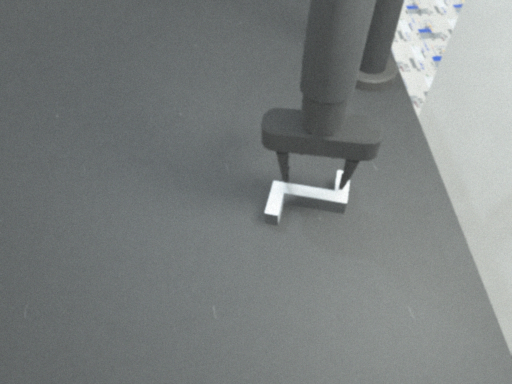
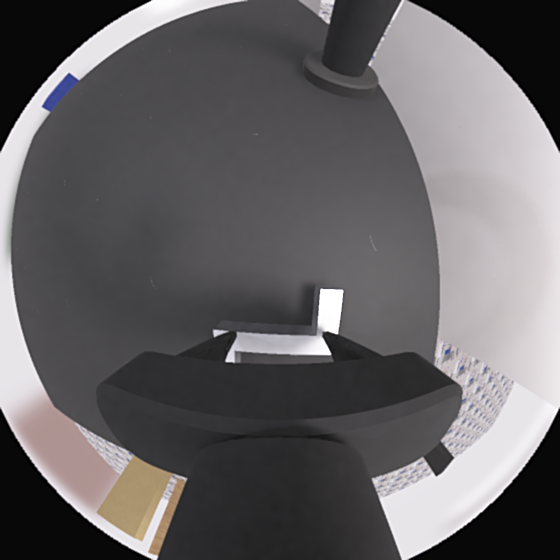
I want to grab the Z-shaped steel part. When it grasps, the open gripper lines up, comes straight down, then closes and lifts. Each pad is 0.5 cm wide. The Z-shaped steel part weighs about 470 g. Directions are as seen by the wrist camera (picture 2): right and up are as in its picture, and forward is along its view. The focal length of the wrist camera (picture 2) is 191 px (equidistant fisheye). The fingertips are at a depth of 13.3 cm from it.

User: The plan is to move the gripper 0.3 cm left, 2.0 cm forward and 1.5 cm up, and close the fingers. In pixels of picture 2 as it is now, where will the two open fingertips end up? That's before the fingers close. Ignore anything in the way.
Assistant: (238, 309) and (314, 310)

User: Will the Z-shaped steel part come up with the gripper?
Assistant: No.
